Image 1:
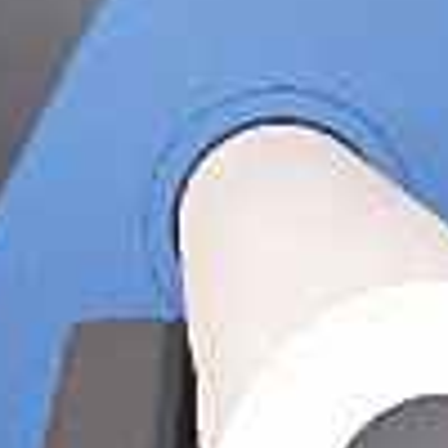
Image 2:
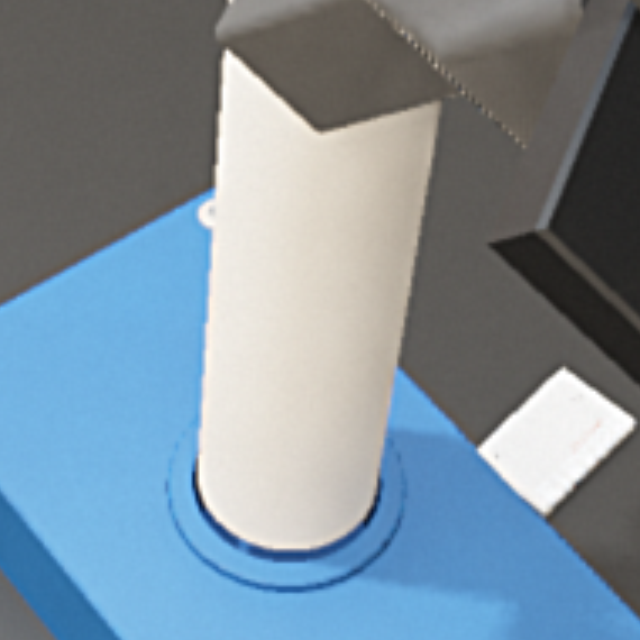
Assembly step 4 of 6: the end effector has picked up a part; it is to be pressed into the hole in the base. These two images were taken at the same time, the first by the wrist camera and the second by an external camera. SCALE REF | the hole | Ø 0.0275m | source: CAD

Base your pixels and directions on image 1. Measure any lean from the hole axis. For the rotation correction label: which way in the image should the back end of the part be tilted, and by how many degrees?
Left, 3°
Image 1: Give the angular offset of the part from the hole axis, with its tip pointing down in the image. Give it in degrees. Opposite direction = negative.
0
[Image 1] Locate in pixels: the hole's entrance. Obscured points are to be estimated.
(280, 224)
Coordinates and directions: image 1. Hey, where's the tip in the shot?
(281, 226)
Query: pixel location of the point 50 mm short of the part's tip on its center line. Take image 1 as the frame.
(315, 287)
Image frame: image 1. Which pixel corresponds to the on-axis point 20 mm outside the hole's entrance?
(284, 245)
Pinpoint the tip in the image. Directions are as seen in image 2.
(287, 474)
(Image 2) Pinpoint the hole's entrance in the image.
(287, 480)
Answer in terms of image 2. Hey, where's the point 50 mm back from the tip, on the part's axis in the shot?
(314, 248)
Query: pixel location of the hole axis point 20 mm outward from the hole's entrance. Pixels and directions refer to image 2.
(294, 402)
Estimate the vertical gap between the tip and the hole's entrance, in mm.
1.6 mm
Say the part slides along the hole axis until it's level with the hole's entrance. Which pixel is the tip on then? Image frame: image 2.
(287, 480)
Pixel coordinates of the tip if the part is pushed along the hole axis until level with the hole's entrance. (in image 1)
(280, 225)
